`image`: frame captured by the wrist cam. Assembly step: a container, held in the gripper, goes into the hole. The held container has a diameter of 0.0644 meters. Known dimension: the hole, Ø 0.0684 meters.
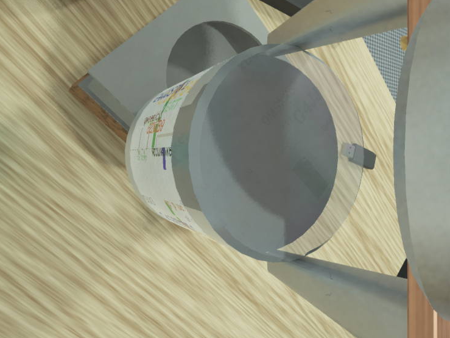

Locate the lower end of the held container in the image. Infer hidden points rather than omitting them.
[199, 154]

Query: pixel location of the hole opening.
[229, 84]

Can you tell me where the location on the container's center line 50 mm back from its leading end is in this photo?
[256, 153]

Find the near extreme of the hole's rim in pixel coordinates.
[168, 93]

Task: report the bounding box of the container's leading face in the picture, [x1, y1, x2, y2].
[129, 89, 254, 219]

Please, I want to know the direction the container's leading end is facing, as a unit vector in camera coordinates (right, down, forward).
[-0.61, 0.01, 0.79]

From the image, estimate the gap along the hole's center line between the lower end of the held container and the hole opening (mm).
17.0 mm

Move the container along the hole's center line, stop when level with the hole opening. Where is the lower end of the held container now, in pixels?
[185, 154]

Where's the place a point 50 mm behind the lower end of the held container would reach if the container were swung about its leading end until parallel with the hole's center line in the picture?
[256, 154]

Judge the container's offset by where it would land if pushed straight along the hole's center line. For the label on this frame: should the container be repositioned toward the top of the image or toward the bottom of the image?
Top

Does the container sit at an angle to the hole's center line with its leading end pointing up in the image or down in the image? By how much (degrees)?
0°

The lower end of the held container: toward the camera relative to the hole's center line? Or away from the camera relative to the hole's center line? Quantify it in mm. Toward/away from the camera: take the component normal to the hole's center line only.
Toward, 33.1 mm

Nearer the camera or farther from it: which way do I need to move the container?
Farther from it.

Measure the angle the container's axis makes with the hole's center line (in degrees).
0°
